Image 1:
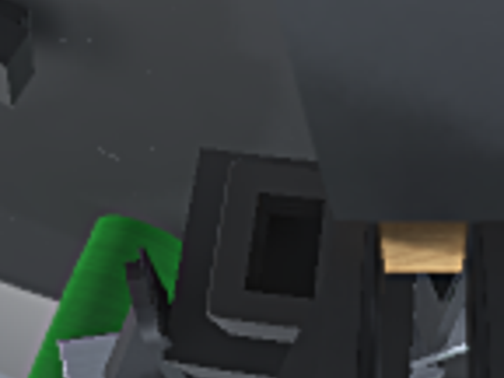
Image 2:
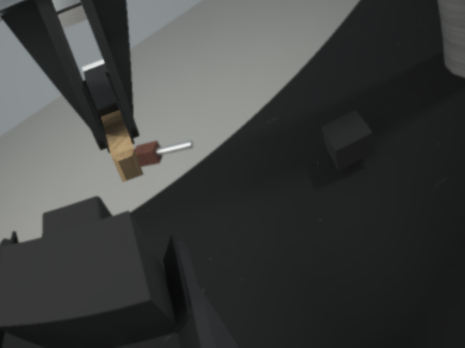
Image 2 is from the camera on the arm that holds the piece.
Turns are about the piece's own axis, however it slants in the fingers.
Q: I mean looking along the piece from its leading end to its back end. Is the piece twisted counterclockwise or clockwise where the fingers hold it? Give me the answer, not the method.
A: Clockwise
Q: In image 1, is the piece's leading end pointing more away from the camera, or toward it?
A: Toward
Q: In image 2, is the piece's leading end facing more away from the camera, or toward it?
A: Away
